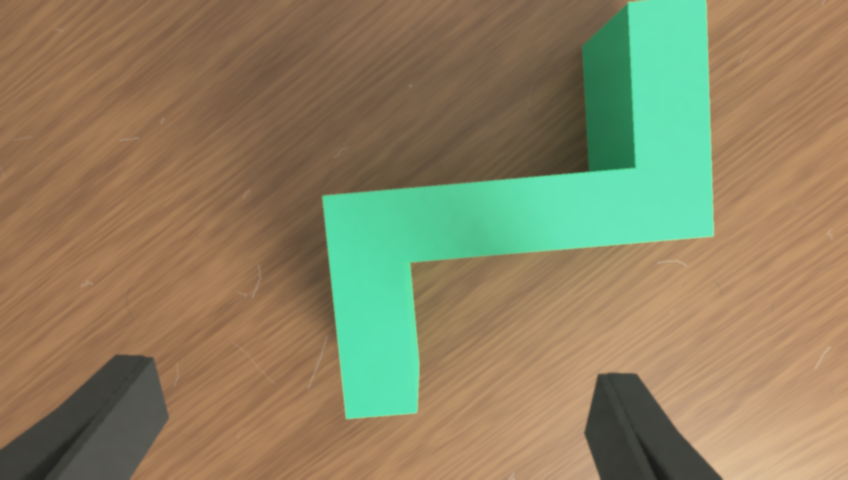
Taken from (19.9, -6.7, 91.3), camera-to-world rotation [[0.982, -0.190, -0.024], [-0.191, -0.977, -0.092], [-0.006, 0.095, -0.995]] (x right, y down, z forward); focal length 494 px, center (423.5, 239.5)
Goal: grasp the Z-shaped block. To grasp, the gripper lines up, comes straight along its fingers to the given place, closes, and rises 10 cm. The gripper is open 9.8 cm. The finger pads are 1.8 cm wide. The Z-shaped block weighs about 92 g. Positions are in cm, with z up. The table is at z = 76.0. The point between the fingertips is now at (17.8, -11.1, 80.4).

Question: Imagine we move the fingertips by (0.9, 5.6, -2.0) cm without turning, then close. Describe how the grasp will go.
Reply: A finger hits the Z-shaped block on the way in.

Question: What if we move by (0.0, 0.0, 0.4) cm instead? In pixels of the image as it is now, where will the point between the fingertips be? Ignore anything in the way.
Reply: (374, 401)

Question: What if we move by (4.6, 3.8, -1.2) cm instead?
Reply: (536, 193)

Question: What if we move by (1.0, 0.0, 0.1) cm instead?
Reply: (420, 389)

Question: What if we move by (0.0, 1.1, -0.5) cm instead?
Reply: (369, 342)

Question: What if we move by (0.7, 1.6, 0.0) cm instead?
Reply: (391, 323)

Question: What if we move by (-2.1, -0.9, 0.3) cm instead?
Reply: (293, 452)

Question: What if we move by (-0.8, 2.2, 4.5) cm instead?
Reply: (247, 389)
